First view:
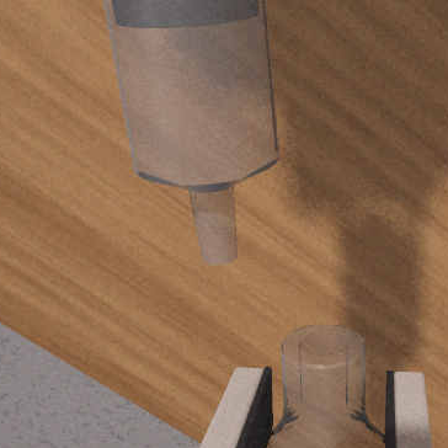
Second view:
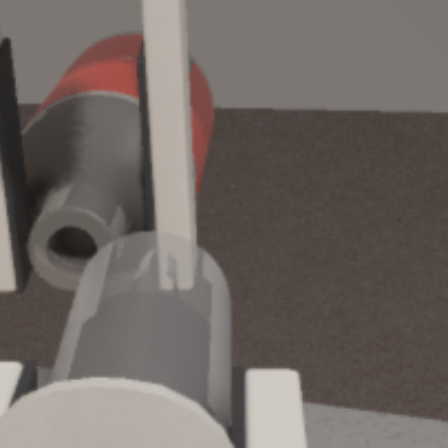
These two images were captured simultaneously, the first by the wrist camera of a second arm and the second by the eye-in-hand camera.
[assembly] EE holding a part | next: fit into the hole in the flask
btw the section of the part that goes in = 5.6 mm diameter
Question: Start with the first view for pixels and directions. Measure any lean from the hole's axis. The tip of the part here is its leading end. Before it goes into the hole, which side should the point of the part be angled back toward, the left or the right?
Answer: It should be angled back toward the left.
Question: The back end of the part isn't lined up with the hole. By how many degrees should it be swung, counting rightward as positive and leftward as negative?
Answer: +2°
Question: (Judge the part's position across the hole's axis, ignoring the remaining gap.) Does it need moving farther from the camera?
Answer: Yes.
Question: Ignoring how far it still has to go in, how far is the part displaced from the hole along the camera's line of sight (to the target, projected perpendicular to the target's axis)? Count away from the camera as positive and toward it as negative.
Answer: -1 mm
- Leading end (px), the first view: (220, 257)
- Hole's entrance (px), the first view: (323, 343)
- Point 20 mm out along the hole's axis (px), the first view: (321, 209)
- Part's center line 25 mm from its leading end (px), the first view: (193, 55)
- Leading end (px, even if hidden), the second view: (158, 266)
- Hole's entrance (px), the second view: (71, 250)
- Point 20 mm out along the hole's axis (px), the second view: (46, 305)
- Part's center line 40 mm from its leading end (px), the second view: (137, 409)
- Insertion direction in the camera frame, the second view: [0.12, -0.38, 0.92]
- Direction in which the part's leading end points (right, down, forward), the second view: [0.08, -0.38, 0.92]
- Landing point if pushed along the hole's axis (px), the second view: (168, 230)
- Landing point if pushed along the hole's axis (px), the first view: (228, 351)
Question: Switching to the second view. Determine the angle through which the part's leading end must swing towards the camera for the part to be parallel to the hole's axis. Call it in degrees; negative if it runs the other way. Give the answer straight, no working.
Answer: 1
